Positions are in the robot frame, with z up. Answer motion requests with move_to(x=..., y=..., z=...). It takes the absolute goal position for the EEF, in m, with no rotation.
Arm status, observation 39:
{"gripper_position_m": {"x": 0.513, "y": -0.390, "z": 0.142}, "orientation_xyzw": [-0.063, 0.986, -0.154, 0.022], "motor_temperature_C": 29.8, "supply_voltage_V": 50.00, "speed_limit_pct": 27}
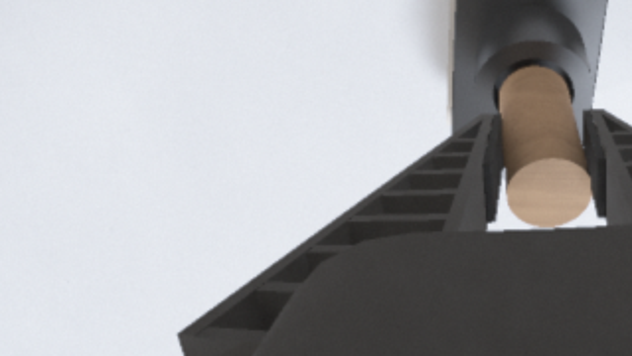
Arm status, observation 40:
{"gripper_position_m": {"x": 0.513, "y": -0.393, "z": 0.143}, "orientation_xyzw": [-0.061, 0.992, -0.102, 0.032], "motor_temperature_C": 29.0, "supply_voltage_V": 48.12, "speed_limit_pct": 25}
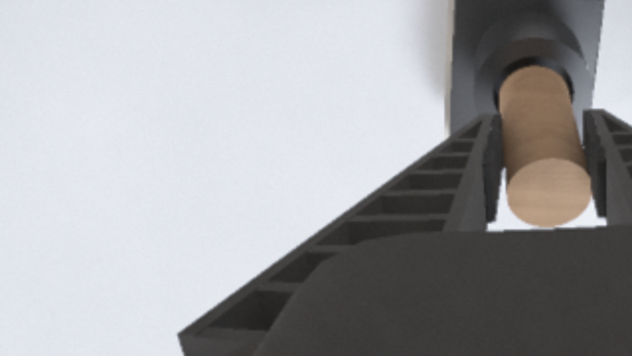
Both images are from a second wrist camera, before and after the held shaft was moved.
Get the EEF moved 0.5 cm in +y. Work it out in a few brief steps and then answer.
Now at {"x": 0.513, "y": -0.393, "z": 0.143}
Move by {"x": 0.000, "y": 0.005, "z": 0.000}
x: 0.513 + 0.000 = 0.513
y: -0.393 + 0.005 = -0.388
z: 0.143 + 0.000 = 0.143
=> move_to(x=0.513, y=-0.388, z=0.143)
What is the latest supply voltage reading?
48.12 V
